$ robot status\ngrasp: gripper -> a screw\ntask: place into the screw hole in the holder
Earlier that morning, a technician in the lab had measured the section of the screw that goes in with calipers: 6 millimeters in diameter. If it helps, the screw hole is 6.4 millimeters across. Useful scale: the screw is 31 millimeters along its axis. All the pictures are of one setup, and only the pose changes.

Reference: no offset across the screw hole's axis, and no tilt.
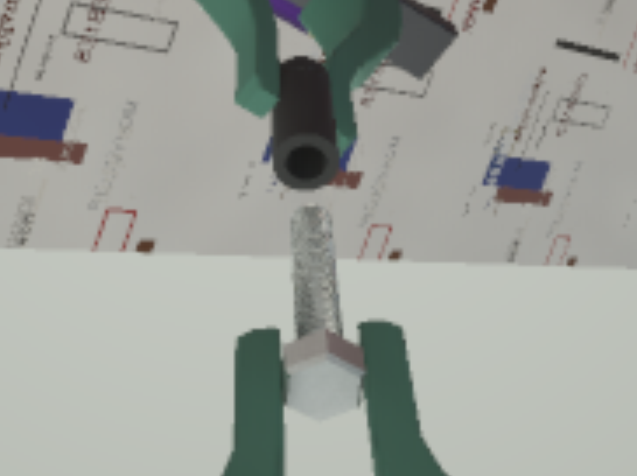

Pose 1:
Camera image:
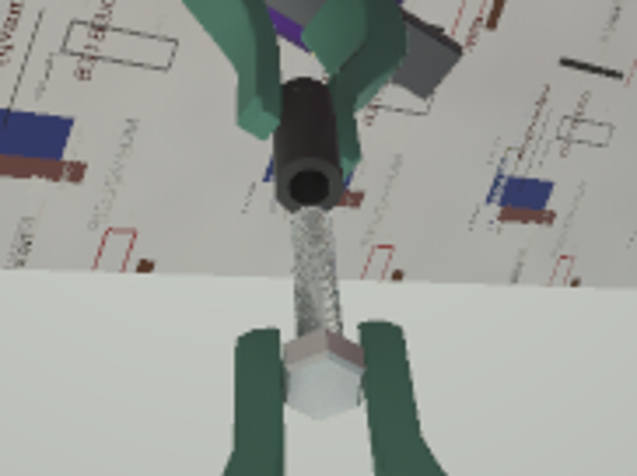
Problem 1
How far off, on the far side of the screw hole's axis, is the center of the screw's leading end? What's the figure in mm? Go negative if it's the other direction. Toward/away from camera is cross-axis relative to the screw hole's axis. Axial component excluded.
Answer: -0.1
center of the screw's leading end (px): [311, 221]

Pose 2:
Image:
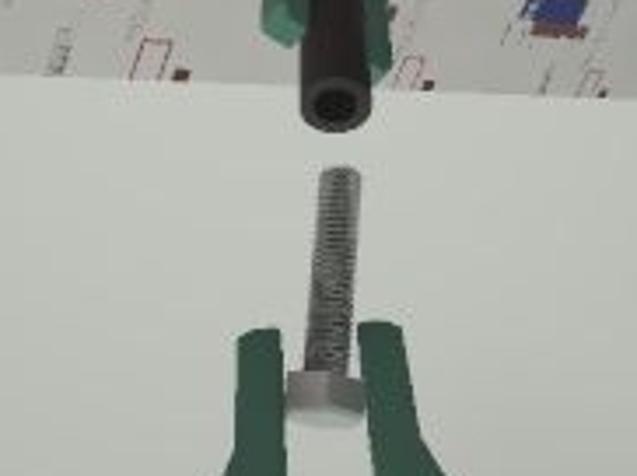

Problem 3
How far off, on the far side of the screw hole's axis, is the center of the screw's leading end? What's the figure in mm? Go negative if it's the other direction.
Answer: 3.1
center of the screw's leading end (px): [340, 174]

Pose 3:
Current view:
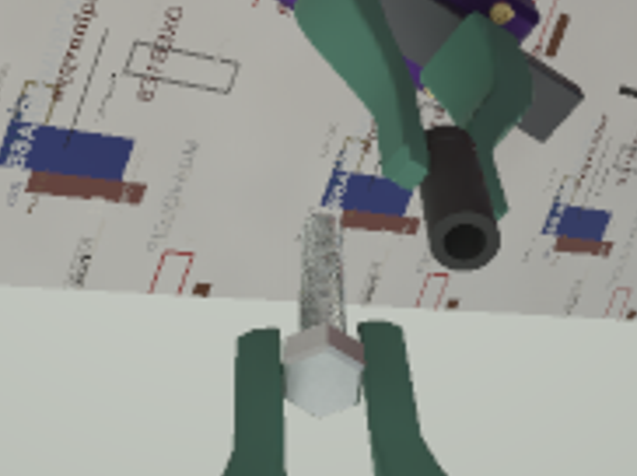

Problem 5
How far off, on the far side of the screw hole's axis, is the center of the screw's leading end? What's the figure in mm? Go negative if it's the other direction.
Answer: -6.8
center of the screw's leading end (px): [322, 229]

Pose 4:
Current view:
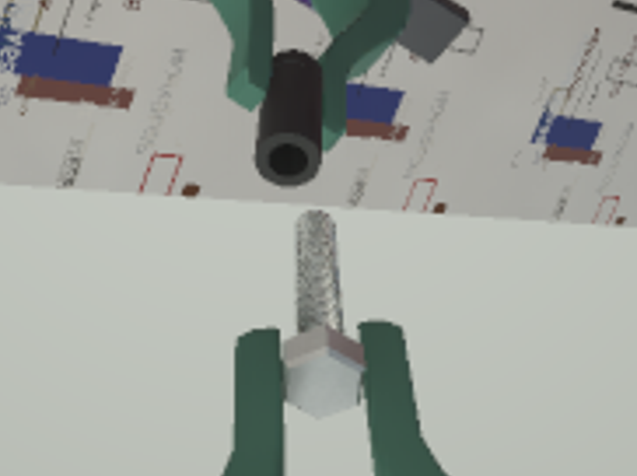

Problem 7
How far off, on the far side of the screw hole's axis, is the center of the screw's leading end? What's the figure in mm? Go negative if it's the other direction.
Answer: -0.6
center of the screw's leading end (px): [314, 226]

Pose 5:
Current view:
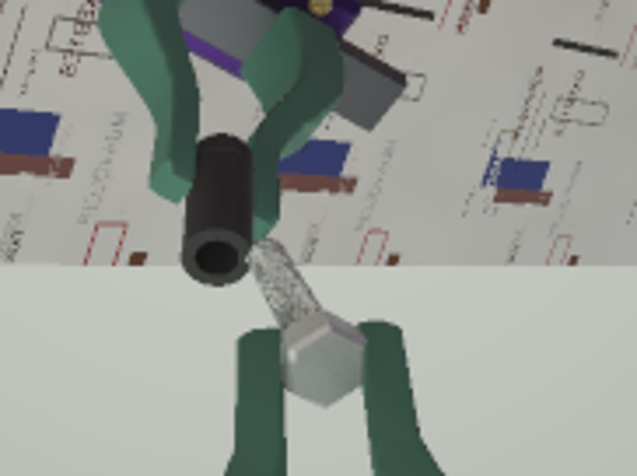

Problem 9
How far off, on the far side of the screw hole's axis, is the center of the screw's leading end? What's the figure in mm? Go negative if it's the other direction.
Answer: -1.2
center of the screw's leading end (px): [266, 256]

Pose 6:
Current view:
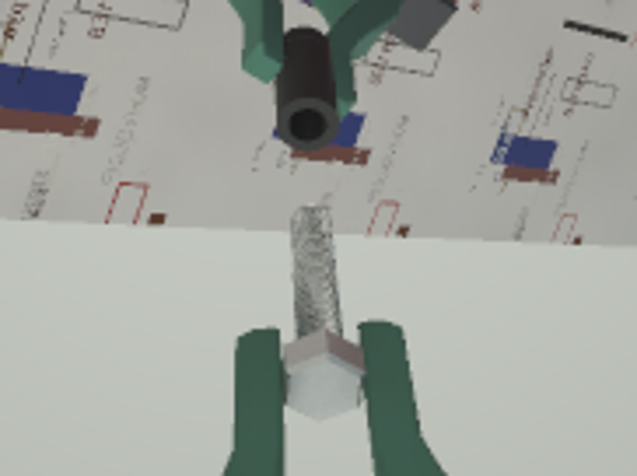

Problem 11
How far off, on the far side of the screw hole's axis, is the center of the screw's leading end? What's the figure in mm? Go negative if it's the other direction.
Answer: -1.1
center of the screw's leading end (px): [310, 220]
